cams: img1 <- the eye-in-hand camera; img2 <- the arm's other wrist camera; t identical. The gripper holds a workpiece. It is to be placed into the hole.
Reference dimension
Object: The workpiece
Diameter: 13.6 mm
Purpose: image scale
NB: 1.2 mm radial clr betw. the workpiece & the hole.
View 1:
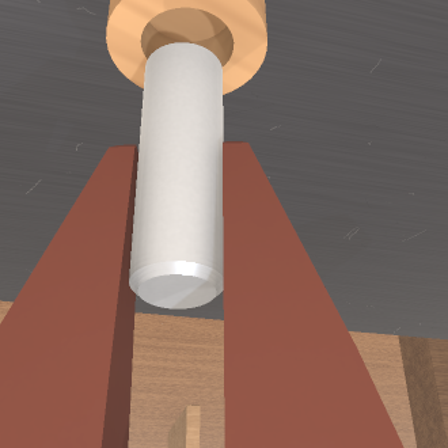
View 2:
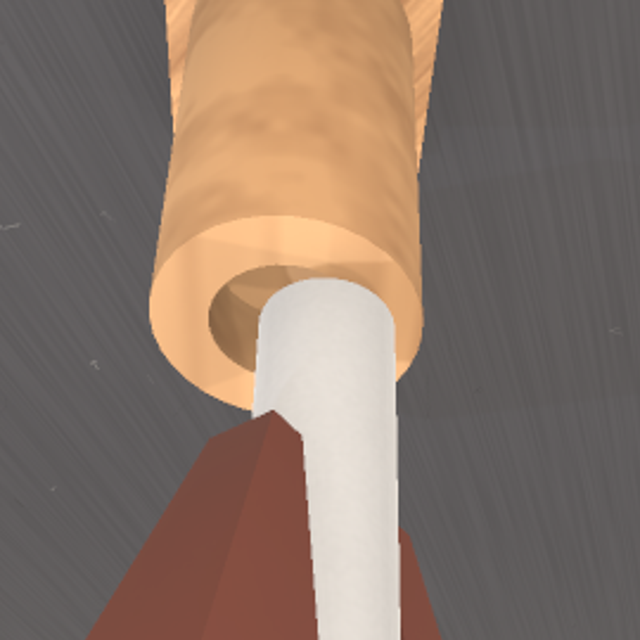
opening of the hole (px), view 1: [187, 45]
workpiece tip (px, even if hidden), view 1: [184, 66]
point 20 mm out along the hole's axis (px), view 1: [185, 134]
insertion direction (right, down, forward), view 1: [-0.03, -0.84, 0.55]
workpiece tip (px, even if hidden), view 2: [327, 320]
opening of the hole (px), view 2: [287, 325]
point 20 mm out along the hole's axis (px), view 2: [279, 480]
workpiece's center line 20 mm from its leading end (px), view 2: [323, 476]
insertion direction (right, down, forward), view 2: [-0.03, -0.84, 0.55]
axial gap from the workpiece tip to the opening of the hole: 0.8 mm
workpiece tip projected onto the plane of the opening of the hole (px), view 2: [327, 315]
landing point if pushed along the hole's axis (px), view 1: [184, 63]

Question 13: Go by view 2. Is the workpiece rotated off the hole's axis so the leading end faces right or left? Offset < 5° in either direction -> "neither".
neither

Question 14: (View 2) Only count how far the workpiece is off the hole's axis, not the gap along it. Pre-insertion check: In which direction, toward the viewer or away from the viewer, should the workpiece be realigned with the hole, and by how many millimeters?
Away from the viewer, 1.8 mm

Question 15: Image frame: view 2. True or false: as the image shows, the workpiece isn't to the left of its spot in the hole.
True

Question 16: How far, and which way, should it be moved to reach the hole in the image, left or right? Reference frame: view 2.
4.0 mm left

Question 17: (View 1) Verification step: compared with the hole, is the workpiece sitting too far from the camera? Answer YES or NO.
YES
